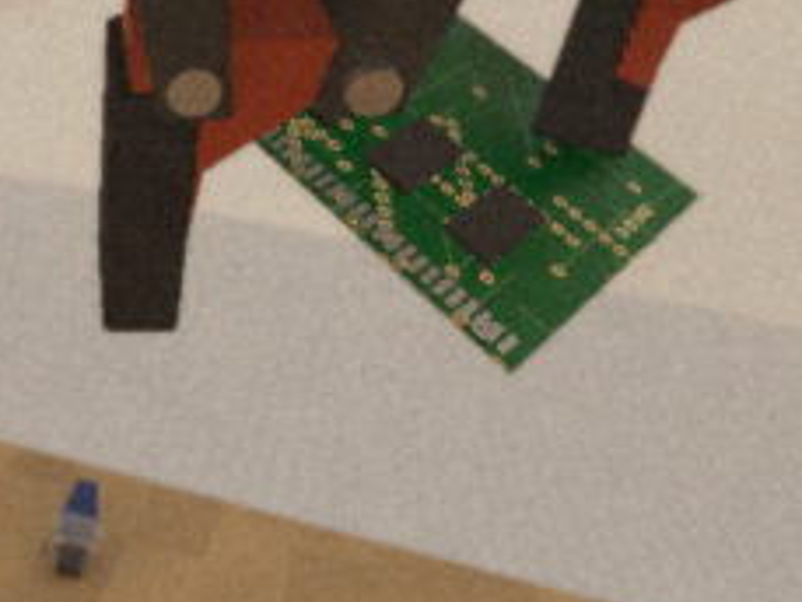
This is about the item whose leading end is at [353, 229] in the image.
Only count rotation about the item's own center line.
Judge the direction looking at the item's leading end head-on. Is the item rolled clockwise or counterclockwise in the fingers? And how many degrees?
clockwise, 28°
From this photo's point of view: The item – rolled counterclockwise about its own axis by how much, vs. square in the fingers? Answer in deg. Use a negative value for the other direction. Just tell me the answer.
-28
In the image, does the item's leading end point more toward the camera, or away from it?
toward
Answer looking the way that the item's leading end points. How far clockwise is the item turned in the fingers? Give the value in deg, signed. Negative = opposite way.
-28
